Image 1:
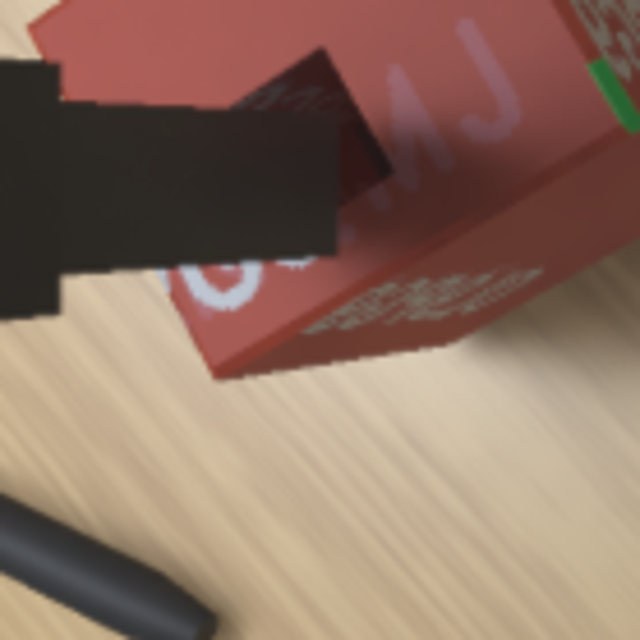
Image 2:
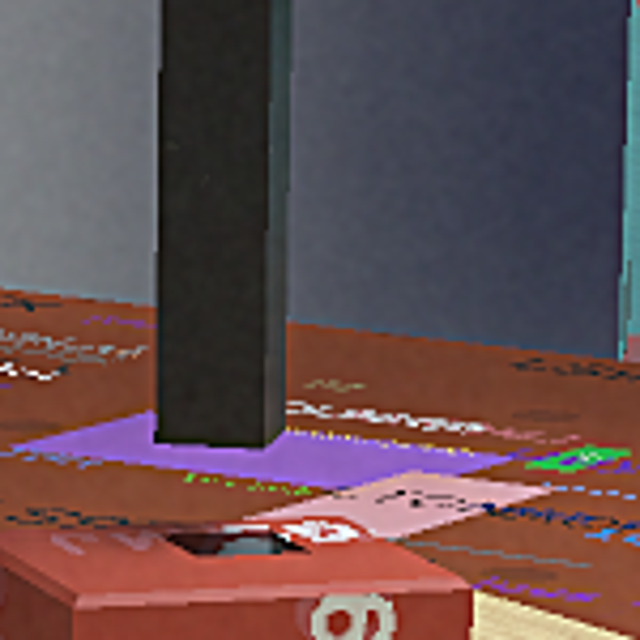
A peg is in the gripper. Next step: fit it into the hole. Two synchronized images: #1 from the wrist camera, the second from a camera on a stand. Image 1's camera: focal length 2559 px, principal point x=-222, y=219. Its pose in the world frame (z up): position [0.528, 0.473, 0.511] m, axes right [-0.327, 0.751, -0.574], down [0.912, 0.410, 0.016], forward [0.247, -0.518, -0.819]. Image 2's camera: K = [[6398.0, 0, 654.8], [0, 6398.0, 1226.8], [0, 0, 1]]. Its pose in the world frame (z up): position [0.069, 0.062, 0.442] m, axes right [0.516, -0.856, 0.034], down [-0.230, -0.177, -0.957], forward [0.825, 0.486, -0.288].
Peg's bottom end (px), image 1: x=271, y=184
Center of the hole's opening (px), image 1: x=298, y=147
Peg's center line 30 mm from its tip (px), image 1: x=73, y=187
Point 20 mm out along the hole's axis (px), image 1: x=181, y=145
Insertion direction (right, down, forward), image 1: [0.57, -0.02, 0.82]
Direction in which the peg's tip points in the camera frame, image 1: [0.57, -0.02, 0.82]
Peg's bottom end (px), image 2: x=220, y=437
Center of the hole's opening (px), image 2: x=234, y=543
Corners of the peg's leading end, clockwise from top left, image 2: x=154, y=443, x=177, y=425, x=284, y=431, x=264, y=450
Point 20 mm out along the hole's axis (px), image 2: x=237, y=330
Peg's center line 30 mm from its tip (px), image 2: x=224, y=115
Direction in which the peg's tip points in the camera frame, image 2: [-0.03, 0.96, 0.29]
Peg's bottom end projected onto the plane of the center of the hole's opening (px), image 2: x=218, y=536
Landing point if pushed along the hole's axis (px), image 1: x=323, y=184
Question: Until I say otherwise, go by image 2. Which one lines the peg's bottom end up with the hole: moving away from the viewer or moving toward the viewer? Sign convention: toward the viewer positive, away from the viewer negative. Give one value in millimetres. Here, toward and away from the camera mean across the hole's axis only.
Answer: 3.2
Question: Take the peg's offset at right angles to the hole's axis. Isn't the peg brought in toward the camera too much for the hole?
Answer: No
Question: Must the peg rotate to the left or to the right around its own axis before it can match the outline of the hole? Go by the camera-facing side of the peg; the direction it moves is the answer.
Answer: Right
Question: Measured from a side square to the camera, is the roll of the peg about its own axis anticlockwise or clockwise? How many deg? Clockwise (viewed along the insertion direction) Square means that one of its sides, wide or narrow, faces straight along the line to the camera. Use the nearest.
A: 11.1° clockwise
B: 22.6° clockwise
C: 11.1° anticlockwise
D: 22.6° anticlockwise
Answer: A
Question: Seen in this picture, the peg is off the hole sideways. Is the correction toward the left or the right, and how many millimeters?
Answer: Toward the right, 1.5 mm
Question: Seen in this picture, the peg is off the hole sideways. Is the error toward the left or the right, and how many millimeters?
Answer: Toward the left, 1.5 mm
